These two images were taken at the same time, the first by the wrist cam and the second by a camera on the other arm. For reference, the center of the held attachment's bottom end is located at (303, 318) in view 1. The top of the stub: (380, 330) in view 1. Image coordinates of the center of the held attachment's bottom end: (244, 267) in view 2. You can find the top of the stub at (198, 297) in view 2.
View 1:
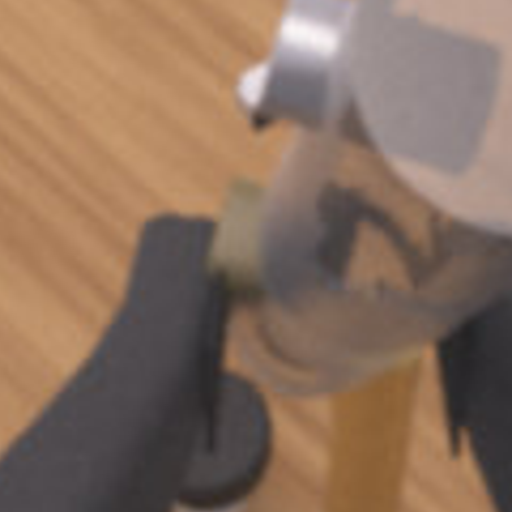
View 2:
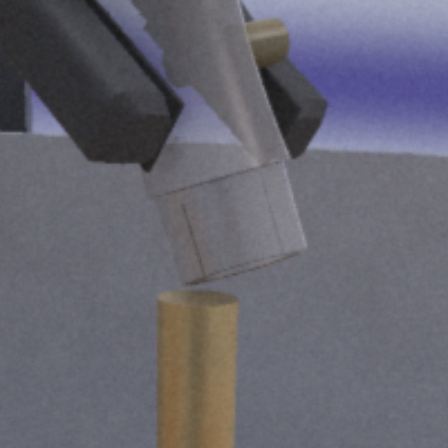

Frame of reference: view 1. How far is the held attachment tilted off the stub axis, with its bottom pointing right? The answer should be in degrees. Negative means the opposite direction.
-9
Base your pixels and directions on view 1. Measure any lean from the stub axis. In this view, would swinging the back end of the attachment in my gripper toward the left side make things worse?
No
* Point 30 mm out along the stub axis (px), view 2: (203, 26)
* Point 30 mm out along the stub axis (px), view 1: (396, 175)
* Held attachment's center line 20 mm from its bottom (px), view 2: (196, 104)
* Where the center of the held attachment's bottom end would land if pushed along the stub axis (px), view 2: (243, 289)
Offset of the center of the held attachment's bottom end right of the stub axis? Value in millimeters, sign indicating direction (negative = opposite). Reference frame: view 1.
-8
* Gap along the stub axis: 3 mm
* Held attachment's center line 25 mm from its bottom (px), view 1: (345, 269)
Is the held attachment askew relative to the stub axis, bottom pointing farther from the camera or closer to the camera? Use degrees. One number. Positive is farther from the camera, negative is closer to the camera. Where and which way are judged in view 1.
17
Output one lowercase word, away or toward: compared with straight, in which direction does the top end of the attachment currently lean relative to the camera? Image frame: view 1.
toward
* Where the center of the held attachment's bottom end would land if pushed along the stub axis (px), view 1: (303, 330)
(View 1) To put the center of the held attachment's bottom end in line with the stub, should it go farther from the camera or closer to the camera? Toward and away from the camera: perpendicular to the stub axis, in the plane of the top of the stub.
Farther
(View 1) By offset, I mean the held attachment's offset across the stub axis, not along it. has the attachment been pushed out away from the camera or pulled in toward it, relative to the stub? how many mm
pulled in toward the camera, 1 mm
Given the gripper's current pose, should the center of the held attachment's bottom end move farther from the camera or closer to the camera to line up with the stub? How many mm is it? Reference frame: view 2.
6 mm closer
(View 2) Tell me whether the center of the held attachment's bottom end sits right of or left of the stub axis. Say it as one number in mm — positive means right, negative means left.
5
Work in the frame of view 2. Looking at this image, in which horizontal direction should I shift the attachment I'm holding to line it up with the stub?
To the left.
